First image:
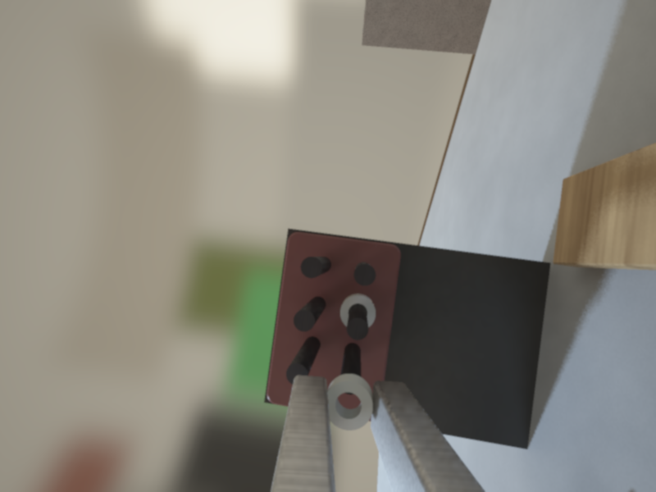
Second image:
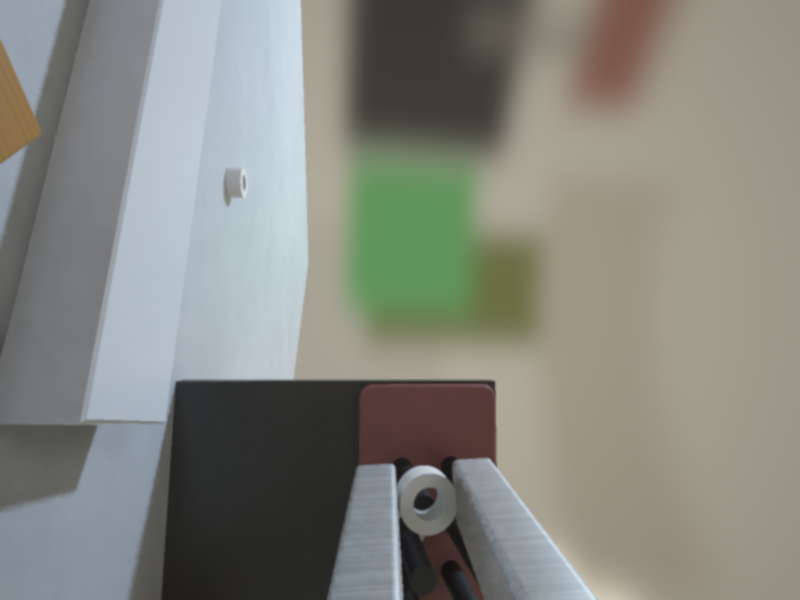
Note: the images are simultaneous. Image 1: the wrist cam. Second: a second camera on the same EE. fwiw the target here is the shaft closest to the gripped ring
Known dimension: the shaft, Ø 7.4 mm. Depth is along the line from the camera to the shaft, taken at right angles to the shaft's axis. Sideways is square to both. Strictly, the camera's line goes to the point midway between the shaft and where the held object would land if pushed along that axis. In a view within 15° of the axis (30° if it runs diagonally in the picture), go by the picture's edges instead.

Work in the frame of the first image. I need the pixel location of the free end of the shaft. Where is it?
(350, 383)
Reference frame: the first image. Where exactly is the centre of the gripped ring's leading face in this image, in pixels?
(349, 396)
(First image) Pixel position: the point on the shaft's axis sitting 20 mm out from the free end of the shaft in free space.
(348, 409)
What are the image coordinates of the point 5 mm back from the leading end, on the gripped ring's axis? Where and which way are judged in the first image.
(348, 402)
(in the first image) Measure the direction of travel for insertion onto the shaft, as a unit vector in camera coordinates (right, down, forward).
[0.09, 0.03, 1.00]
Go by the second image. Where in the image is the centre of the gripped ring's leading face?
(422, 494)
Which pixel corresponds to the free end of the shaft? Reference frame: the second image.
(423, 509)
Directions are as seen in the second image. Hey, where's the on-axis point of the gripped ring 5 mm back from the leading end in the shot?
(427, 500)
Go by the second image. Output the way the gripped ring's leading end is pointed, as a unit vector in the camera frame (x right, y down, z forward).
[-0.18, 0.10, 0.98]
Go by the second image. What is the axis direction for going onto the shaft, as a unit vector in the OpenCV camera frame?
[-0.14, 0.11, 0.98]
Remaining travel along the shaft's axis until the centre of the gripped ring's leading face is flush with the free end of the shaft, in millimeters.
0.4 mm
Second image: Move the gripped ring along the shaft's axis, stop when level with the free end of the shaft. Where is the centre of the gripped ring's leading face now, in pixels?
(422, 493)
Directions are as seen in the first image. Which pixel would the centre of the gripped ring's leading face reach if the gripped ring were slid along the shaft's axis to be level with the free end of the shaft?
(349, 396)
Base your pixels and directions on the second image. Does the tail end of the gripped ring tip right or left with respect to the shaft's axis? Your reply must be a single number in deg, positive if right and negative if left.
2
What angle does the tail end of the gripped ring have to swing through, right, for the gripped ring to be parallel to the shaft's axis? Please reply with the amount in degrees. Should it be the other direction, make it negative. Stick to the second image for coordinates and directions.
-2
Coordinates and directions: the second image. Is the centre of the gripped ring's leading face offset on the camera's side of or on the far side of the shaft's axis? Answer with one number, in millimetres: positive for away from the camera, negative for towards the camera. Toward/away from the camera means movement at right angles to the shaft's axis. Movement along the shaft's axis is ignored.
-3.8
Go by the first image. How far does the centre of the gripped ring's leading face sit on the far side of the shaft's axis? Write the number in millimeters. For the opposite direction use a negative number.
4.2
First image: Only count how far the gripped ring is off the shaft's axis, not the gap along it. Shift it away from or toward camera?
Toward
